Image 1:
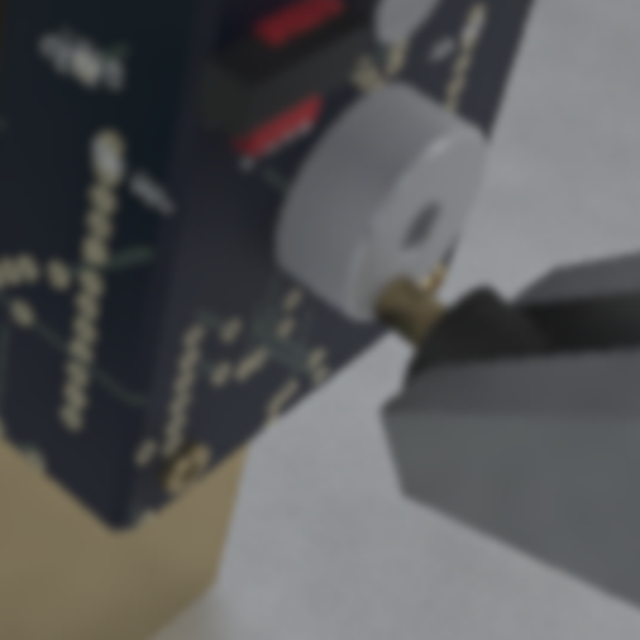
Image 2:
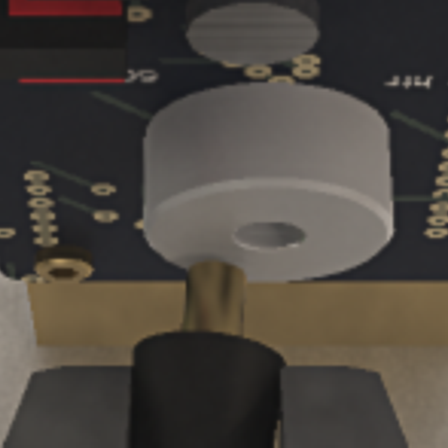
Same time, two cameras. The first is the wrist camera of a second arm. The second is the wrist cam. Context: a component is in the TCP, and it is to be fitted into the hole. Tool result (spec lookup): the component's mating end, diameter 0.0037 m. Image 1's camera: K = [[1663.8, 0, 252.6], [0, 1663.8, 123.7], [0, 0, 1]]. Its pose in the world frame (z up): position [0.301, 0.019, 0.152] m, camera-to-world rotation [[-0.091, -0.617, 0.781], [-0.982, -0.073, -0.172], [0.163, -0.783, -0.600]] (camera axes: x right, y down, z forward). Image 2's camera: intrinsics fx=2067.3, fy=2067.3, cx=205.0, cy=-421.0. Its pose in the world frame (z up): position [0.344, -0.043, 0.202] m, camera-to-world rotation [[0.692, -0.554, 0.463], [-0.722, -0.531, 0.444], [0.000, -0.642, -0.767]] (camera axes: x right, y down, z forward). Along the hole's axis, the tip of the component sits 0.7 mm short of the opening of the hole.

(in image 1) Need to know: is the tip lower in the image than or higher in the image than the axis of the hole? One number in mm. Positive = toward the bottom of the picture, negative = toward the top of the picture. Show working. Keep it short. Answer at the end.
Tip at [390, 295], hole at [421, 228]
Gap along the axis ≈ 0.7 mm
Pushed straight in, it lands at [382, 289]
Its miss has a component of 73.1 px toward the bottom of the picture
Scale that way ≈ 14.96 px/mm
Offset = 73.1 / 14.96 = 4.9 mm
Answer: 4.9
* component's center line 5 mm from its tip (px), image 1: [446, 339]
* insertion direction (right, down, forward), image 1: [-0.75, -0.50, 0.44]
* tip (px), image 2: [217, 272]
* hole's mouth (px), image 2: [268, 236]
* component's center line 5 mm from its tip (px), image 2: [209, 354]
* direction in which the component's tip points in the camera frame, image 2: [0.09, -0.76, 0.64]
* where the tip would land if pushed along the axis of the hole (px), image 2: [216, 261]
